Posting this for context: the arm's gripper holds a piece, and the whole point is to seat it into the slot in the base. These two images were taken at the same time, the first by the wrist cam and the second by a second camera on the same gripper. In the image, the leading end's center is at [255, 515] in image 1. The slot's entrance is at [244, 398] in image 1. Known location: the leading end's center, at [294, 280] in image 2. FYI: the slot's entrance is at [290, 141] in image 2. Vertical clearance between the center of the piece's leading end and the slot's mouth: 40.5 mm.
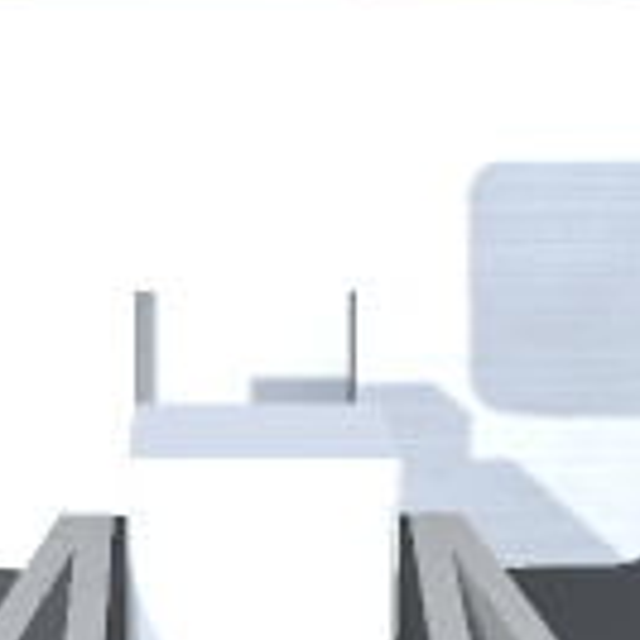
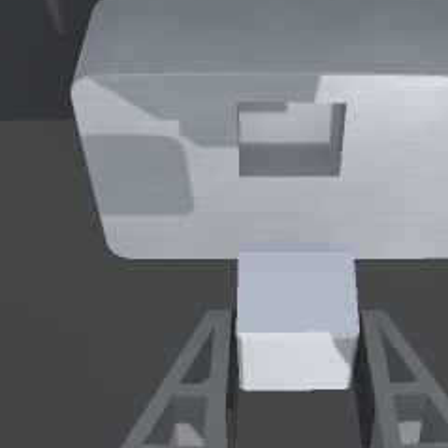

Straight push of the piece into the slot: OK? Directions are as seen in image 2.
Yes. It's lined up and straight, so slide it straight in.
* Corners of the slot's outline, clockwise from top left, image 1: [133, 291], [357, 291], [352, 502], [135, 502]
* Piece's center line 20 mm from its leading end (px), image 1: [263, 593]
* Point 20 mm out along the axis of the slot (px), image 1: [249, 448]
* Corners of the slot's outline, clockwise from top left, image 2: [236, 102], [346, 102], [339, 177], [239, 177]
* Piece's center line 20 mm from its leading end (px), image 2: [296, 365]
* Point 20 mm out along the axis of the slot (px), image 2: [292, 205]
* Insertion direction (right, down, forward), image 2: [0.00, -0.76, 0.65]
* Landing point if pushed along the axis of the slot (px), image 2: [290, 140]
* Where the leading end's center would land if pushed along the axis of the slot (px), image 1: [244, 402]
